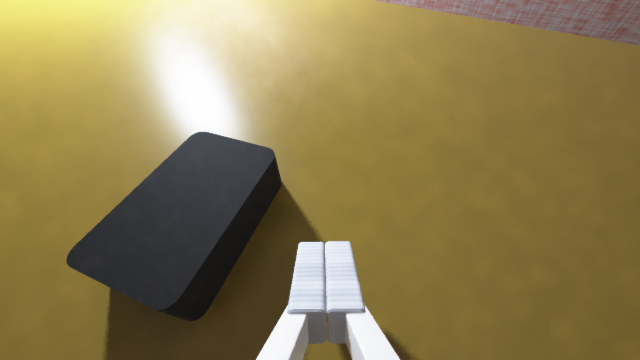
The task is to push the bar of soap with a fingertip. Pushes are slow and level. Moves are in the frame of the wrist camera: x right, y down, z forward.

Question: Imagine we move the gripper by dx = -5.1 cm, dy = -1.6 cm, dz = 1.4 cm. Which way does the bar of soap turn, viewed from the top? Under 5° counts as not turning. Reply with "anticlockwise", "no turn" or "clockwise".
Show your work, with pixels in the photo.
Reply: The push goes from (324, 254) to (220, 212).
In the photo, it goes mostly left.
The center of mass is at (197, 210). Projected to the push's height, it's at (194, 206).
The push's line passes through the center of mass.
Pushing left, through the center of mass, slides it with almost no turn.
Answer: no turn

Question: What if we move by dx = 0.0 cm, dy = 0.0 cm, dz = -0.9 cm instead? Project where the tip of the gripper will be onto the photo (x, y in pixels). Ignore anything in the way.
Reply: (325, 260)
